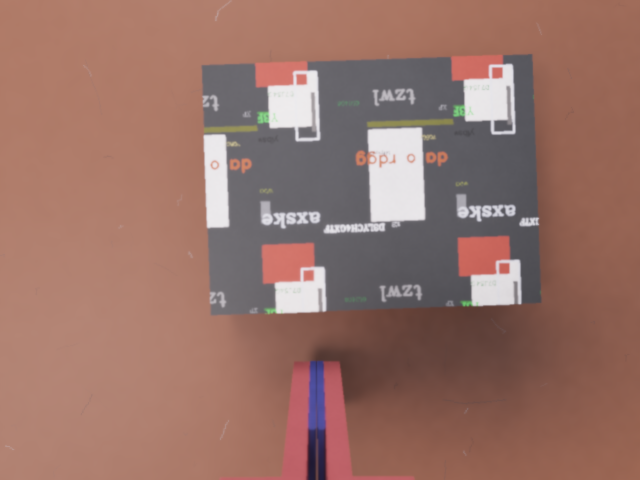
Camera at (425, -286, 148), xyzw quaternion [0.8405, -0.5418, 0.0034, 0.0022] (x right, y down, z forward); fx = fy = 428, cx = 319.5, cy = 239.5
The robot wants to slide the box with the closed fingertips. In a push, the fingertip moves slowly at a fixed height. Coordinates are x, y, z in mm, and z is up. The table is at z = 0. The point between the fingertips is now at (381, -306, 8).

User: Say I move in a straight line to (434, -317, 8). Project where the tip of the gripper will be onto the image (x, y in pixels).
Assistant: (413, 253)

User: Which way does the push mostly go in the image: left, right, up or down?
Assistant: up

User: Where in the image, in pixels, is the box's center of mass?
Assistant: (367, 189)

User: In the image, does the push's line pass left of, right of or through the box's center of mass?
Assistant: Right of it

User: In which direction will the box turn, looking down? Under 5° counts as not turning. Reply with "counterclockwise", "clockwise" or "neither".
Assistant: counterclockwise
